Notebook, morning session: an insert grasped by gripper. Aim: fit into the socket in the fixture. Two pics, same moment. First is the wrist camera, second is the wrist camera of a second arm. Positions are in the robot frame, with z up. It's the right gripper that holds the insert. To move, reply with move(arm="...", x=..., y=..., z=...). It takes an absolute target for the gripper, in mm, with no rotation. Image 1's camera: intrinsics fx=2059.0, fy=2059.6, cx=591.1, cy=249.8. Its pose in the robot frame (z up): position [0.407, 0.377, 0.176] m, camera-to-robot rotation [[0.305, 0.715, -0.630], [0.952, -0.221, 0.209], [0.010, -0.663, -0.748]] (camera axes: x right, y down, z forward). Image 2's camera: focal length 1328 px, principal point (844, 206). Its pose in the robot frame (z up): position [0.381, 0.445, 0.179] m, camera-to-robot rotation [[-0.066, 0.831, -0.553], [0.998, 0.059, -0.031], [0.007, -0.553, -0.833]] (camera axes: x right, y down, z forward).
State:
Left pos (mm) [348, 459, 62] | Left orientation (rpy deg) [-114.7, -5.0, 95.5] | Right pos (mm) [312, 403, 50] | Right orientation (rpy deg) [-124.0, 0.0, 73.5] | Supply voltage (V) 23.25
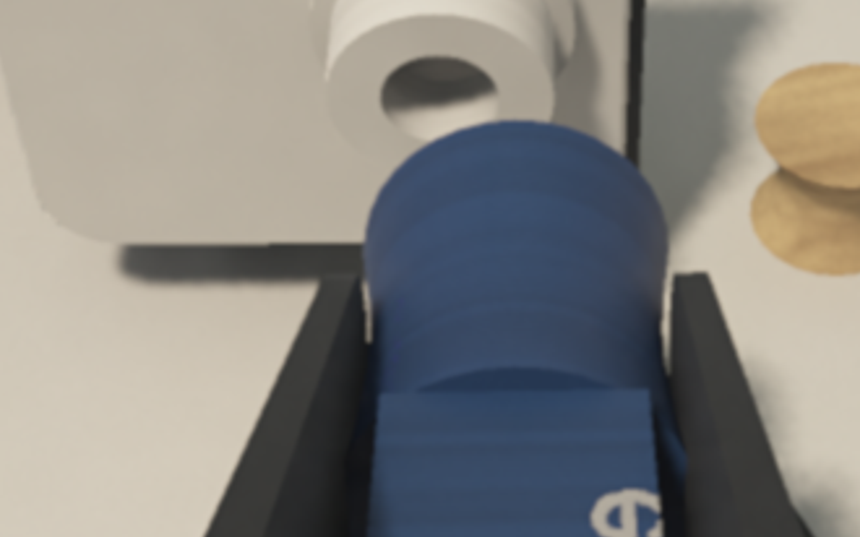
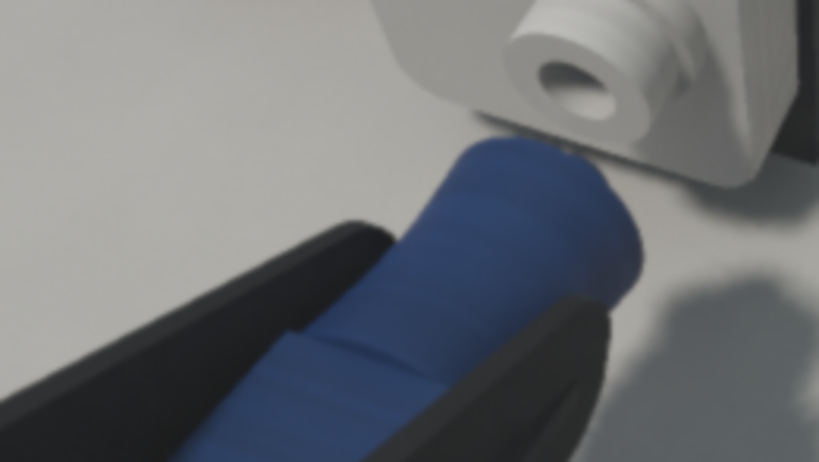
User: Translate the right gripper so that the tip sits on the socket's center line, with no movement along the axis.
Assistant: move(arm="right", x=310, y=396, z=49)
